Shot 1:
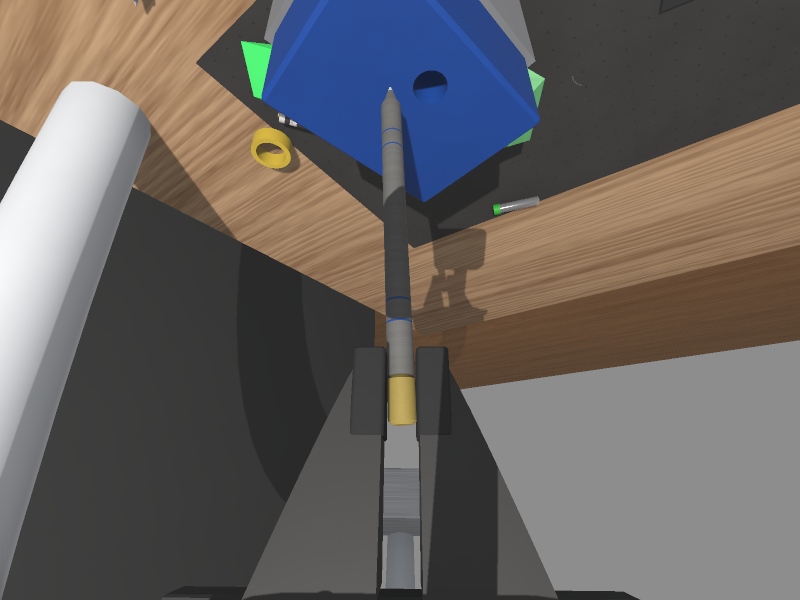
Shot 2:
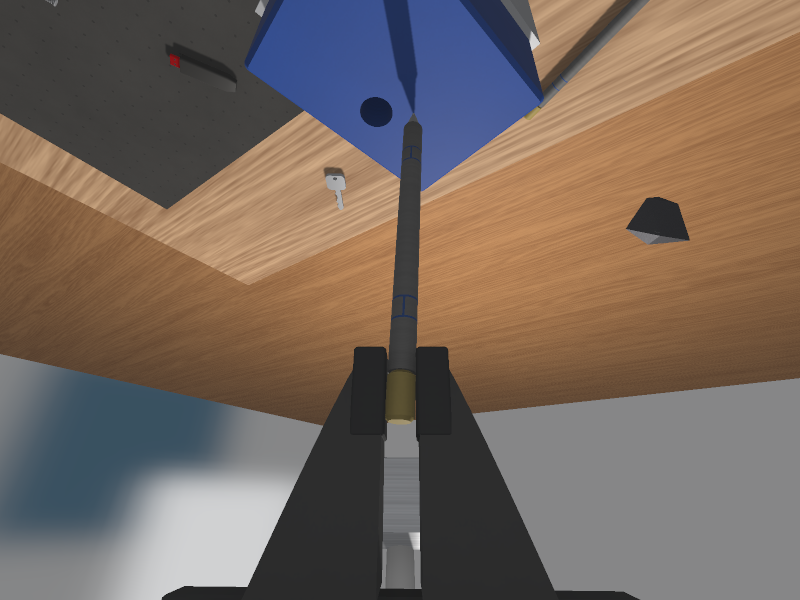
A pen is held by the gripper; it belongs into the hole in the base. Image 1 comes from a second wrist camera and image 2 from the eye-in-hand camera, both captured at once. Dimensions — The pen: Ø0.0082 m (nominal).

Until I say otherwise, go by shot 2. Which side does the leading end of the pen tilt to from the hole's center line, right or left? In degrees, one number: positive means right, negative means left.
+1.4
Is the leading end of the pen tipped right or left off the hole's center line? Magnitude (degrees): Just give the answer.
right, 1.4°
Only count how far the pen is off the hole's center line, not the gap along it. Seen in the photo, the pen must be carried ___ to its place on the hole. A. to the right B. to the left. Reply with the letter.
B
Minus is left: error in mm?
17.1 mm
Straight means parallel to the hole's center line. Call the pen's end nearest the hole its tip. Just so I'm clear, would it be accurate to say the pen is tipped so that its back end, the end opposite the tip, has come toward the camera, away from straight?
Yes
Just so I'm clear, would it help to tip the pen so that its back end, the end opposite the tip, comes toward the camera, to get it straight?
No
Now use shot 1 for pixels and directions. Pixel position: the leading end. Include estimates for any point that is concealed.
(390, 87)
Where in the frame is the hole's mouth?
(430, 87)
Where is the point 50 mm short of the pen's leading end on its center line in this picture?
(393, 180)
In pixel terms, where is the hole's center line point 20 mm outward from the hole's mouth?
(432, 120)
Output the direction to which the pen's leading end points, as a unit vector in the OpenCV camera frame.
[-0.04, -0.92, 0.39]
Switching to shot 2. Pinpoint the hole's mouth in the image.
(376, 112)
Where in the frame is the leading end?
(413, 113)
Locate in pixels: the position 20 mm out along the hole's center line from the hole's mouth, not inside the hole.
(373, 142)
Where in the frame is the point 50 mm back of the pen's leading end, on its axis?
(410, 192)
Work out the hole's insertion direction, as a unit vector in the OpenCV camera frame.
[0.02, -0.88, 0.48]
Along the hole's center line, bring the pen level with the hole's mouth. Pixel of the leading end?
(413, 113)
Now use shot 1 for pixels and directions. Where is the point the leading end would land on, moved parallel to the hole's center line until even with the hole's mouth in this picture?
(390, 87)
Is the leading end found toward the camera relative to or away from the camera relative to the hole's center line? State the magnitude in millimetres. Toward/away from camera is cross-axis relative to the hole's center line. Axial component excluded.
toward, 1.2 mm
